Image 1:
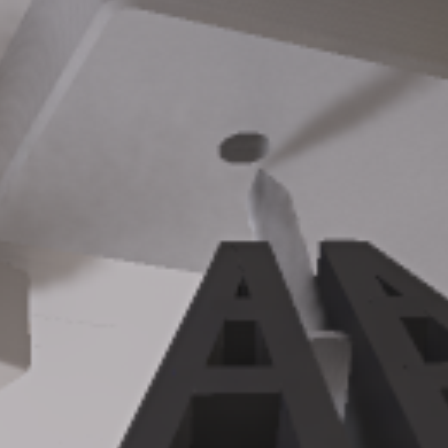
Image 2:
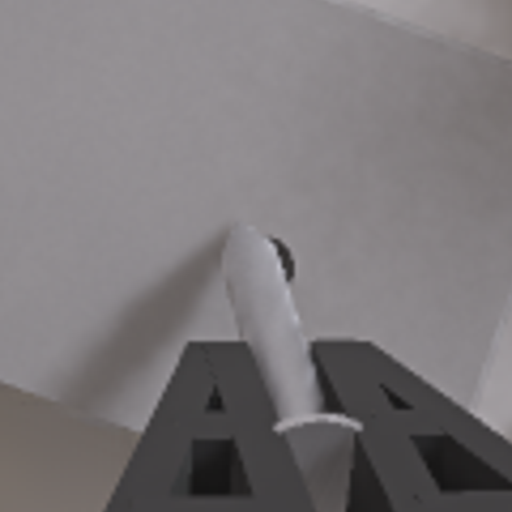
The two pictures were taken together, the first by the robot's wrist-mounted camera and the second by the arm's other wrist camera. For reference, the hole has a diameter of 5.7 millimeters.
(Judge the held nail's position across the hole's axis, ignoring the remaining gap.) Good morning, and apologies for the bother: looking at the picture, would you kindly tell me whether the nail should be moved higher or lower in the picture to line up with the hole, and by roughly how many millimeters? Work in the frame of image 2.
Lower, by 4 mm
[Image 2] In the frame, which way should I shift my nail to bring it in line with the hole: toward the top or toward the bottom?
bottom
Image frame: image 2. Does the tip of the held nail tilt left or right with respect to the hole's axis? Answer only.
left
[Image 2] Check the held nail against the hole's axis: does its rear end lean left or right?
right
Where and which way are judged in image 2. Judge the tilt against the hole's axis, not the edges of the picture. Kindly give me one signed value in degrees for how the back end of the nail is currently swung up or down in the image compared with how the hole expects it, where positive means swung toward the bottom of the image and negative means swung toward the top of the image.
+28°
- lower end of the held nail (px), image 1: (260, 171)
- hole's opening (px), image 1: (244, 148)
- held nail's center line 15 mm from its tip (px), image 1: (278, 238)
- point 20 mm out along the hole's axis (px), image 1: (267, 309)
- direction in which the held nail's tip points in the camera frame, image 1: [0.00, -0.40, 0.92]
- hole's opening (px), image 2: (262, 268)
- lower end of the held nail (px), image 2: (238, 223)
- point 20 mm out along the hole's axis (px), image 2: (290, 262)
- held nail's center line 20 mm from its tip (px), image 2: (270, 333)
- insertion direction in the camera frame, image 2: [0.04, 0.07, 1.00]
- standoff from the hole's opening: 0 mm
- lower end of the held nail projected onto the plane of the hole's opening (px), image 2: (238, 223)
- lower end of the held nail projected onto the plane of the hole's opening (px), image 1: (259, 169)
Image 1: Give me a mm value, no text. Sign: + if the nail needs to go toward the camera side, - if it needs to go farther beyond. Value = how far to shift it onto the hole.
4
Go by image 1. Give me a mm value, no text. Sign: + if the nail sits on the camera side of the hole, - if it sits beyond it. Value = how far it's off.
-4
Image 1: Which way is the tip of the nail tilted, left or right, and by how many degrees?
Left, 3 degrees
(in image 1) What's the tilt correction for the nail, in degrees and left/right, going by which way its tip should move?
3° right
